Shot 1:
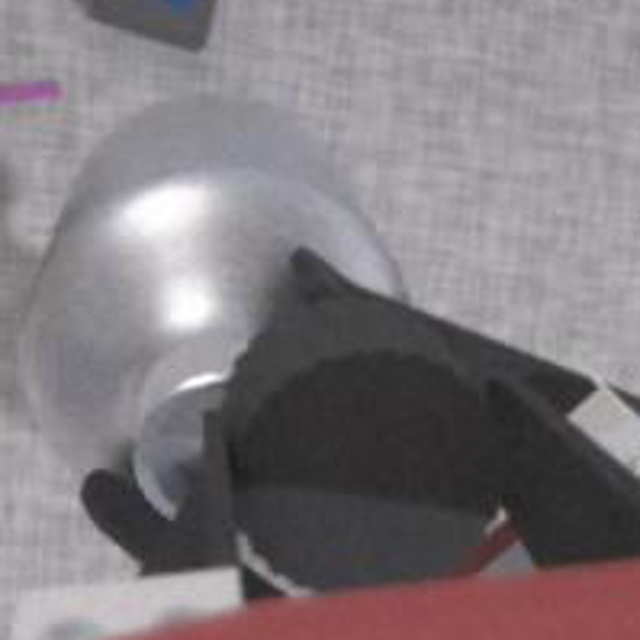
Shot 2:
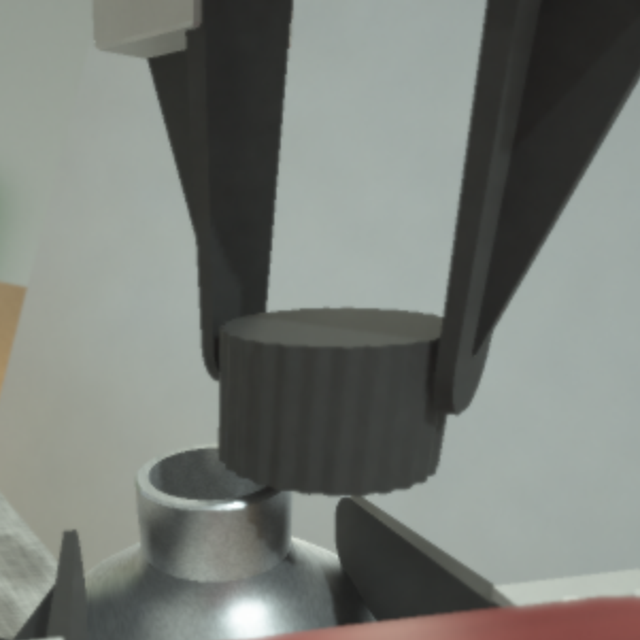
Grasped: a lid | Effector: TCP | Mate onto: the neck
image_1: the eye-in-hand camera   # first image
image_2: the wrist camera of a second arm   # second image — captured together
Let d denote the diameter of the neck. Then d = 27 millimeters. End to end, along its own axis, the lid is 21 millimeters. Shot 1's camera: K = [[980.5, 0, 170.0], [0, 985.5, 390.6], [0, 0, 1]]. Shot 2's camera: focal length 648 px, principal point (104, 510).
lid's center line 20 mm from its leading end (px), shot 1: (367, 479)
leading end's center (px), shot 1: (340, 412)
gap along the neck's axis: 3.3 mm
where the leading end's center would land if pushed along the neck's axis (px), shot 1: (336, 402)
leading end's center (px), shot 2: (323, 454)
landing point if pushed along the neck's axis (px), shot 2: (322, 473)
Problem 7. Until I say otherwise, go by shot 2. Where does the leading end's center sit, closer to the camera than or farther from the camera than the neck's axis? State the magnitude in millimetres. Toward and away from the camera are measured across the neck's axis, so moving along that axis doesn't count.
closer, 1.4 mm
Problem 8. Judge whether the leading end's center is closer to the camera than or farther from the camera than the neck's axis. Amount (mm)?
closer, 1.4 mm
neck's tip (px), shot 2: (211, 471)
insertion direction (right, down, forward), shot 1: [0.01, -0.44, 0.90]
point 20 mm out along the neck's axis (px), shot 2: (206, 357)
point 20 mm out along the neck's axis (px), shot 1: (231, 537)
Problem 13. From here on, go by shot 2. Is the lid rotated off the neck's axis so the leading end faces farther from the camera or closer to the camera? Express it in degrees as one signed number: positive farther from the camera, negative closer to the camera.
-3
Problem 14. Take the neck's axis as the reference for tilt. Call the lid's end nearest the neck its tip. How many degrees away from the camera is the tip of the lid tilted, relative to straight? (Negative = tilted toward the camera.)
-3°
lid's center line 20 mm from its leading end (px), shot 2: (334, 328)
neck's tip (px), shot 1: (225, 459)
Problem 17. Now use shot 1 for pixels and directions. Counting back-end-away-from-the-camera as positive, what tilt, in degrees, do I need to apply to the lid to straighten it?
4 degrees
